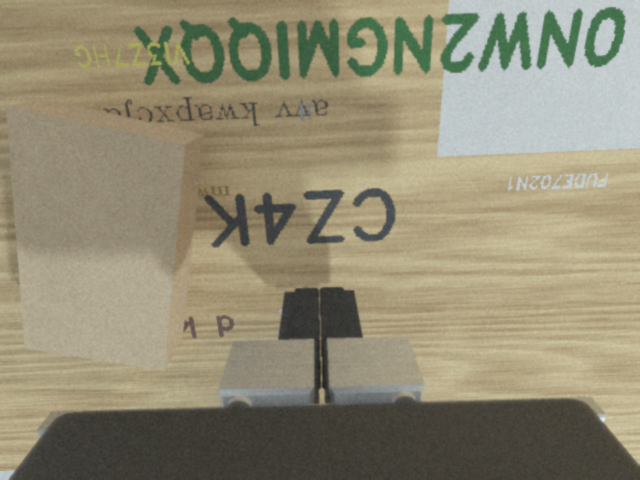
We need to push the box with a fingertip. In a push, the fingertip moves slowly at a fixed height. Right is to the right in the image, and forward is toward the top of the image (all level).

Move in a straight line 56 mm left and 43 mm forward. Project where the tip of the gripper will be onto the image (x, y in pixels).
(139, 194)

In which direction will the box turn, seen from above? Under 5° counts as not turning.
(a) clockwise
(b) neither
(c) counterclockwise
c
